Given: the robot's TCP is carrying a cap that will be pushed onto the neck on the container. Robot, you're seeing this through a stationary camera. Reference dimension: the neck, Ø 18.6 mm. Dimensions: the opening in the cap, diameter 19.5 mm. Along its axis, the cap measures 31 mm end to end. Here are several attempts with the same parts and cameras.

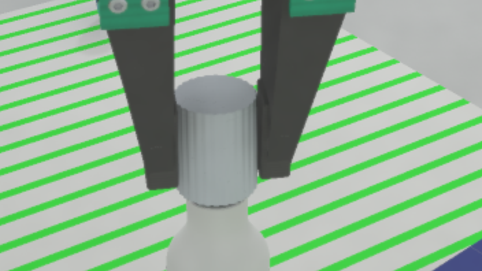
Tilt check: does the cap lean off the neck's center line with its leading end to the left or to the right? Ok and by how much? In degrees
0°

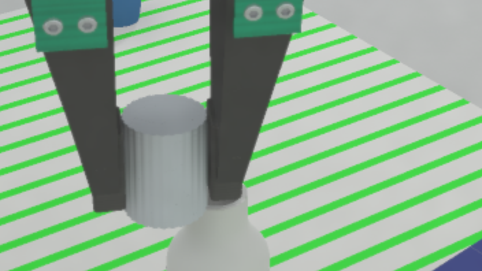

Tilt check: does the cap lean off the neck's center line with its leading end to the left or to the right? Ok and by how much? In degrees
left, 1°

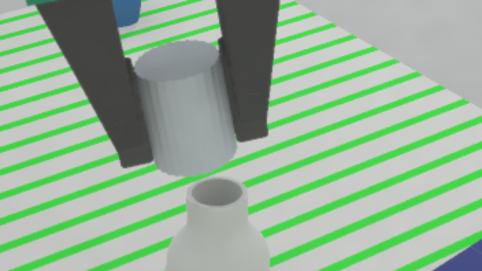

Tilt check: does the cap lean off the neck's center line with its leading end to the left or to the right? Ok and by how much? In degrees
right, 9°

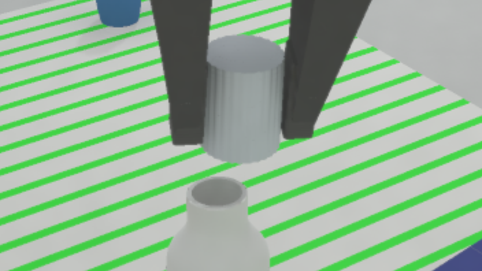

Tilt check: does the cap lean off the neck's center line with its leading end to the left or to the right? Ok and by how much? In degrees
left, 2°

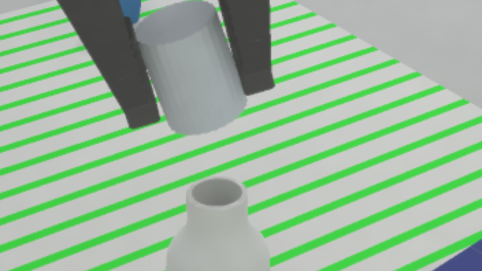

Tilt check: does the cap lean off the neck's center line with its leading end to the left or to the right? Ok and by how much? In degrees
right, 16°

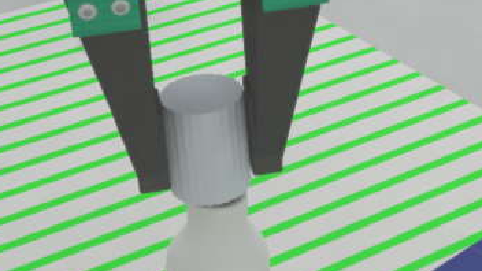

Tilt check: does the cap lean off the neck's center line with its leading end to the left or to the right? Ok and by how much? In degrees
right, 4°

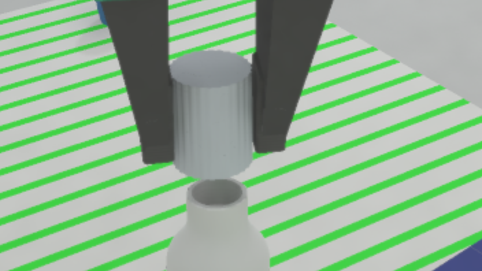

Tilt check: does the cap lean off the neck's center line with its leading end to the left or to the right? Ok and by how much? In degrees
0°
